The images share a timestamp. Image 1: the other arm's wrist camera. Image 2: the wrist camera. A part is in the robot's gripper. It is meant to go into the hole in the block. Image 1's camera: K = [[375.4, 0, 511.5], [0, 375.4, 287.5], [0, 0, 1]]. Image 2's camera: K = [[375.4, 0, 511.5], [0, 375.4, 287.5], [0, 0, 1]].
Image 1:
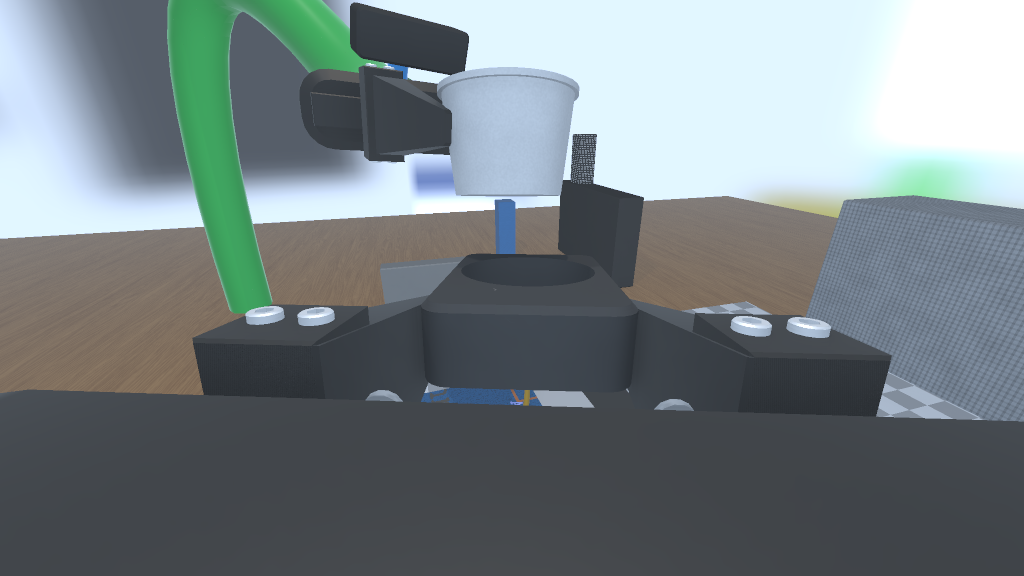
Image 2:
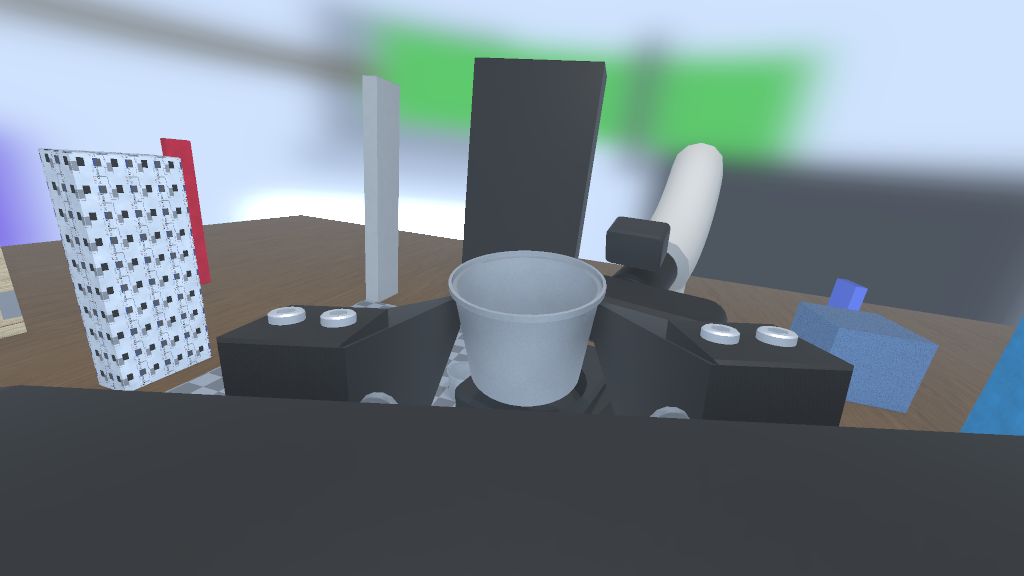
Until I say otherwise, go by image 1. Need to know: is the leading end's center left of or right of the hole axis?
left

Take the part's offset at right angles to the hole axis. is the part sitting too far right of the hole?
no

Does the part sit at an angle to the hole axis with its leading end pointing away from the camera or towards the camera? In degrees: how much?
2° towards

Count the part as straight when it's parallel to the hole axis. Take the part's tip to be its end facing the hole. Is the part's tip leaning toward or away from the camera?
It's leaning toward the camera.

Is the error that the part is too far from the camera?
Yes

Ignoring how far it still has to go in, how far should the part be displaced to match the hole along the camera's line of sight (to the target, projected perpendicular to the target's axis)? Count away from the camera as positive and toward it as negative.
-26.2 mm
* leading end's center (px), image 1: (508,195)
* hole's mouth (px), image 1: (527,269)
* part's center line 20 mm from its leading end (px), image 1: (508,141)
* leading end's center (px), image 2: (524,367)
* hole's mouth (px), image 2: (538,376)
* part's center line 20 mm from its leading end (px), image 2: (525,321)
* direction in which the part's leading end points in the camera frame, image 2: [0.00, 0.90, 0.44]
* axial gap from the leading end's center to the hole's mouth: 23.7 mm
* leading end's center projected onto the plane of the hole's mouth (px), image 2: (522,416)
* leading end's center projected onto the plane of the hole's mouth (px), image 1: (508,255)

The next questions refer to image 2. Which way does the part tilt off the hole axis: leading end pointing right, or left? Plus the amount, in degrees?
1° right

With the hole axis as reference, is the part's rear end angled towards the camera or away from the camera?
towards

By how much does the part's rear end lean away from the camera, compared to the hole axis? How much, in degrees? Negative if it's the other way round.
-2
